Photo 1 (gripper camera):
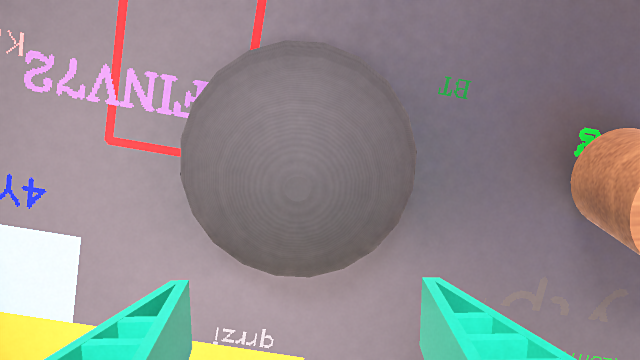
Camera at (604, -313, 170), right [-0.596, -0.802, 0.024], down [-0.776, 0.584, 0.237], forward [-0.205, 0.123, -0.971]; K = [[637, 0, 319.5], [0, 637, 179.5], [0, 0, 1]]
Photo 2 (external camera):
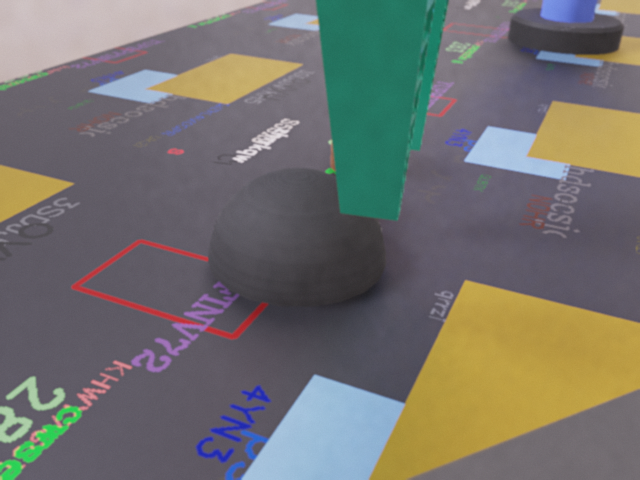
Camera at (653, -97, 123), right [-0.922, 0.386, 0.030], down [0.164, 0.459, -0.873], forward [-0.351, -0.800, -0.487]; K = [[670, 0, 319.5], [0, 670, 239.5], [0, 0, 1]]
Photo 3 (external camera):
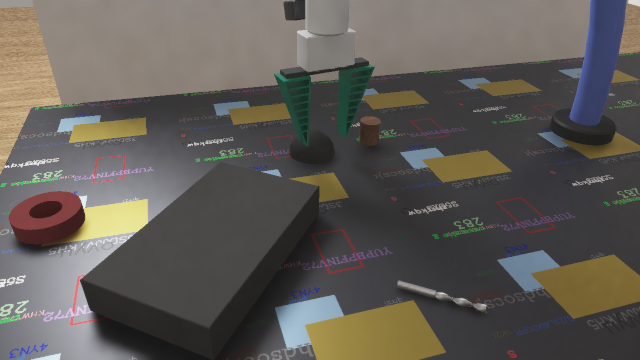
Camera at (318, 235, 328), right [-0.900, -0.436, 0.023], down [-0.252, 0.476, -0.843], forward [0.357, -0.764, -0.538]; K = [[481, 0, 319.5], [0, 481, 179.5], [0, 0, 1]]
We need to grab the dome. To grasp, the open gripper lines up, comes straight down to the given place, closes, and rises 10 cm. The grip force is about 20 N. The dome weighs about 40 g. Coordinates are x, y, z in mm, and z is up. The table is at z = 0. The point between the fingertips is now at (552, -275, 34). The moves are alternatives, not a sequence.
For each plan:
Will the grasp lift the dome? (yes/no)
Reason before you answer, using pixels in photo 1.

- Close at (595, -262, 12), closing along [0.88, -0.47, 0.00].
Open fingertips: (139, 73) and (183, 274)
Their height above the table: 12 mm
Way in: clear.
The fingers overlap it by 6 mm from their tips.
They only catch its edge, so the first finger pushes it aside.
Answer: no

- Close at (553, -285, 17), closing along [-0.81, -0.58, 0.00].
Open fingertips: (235, 229) and (433, 288)
Their height above the table: 17 mm
Way in: a finger hits the dome at (240, 211).
Answer: no
